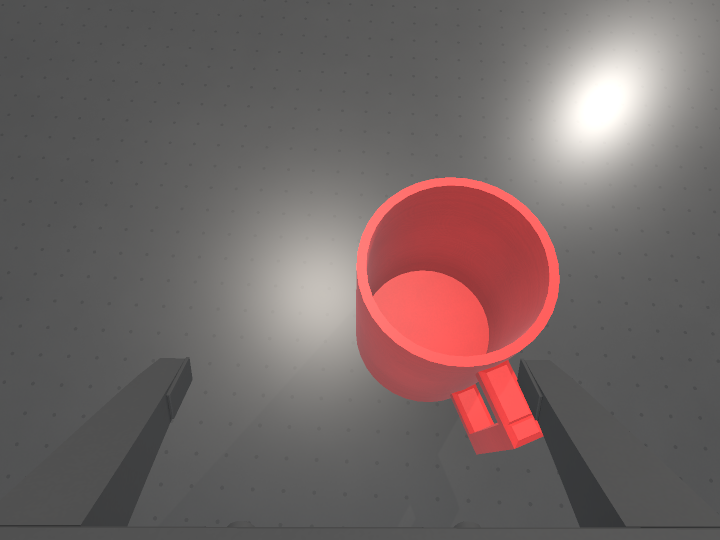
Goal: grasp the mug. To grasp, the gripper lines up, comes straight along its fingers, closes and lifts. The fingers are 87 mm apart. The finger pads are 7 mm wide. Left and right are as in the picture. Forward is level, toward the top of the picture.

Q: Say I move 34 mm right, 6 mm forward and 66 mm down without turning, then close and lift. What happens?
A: It's held firmly, and lifts cleanly.

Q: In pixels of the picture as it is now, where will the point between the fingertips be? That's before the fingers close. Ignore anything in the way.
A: (444, 383)

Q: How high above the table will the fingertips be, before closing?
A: 63 mm
